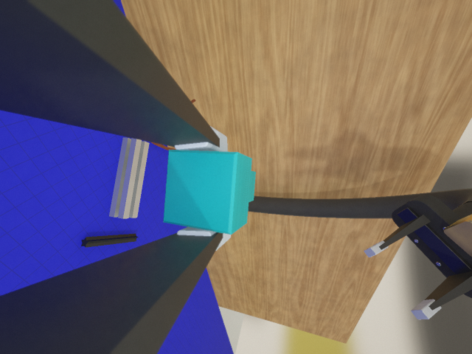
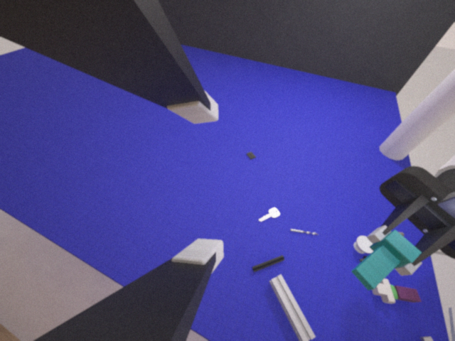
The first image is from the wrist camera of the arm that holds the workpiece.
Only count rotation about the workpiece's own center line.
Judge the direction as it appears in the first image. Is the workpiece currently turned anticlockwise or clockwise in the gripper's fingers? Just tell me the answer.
clockwise
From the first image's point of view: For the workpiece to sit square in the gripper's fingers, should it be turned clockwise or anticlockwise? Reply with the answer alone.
anticlockwise
